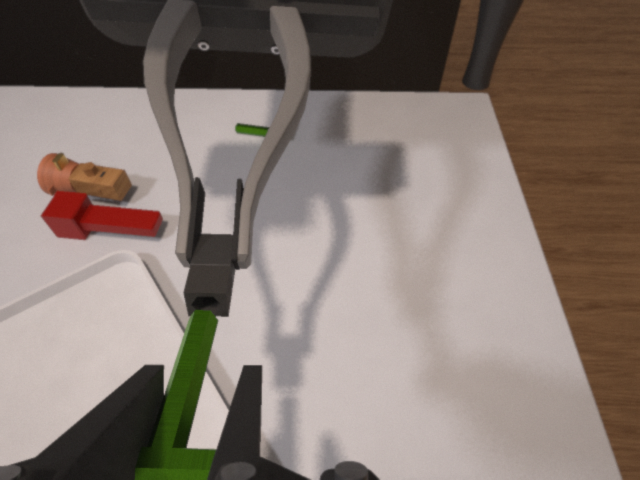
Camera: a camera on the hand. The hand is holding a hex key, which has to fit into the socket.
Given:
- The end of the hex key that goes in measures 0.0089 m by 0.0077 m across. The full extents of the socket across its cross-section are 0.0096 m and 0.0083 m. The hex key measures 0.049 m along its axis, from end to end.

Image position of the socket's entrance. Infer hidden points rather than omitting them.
(206, 305)
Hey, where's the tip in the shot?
(204, 318)
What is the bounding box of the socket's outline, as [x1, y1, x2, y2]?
[191, 296, 221, 313]
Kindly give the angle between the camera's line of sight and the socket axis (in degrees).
52 deg
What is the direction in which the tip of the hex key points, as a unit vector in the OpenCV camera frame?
[0.00, -0.59, 0.81]
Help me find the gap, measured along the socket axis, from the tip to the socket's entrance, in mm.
5 mm
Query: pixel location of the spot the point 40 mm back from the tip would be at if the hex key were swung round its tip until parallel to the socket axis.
(177, 456)
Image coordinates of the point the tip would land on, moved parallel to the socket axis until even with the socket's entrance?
(206, 305)
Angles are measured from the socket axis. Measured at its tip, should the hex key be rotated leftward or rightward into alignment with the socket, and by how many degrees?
Leftward, 4°
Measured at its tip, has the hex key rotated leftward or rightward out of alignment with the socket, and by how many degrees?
Rightward, 4°
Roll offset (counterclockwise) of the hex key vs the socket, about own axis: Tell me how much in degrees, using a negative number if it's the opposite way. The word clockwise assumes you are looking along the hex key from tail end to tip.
0
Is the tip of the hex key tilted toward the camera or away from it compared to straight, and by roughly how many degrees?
Away from the camera, 6°
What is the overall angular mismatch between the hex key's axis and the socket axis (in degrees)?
7 deg
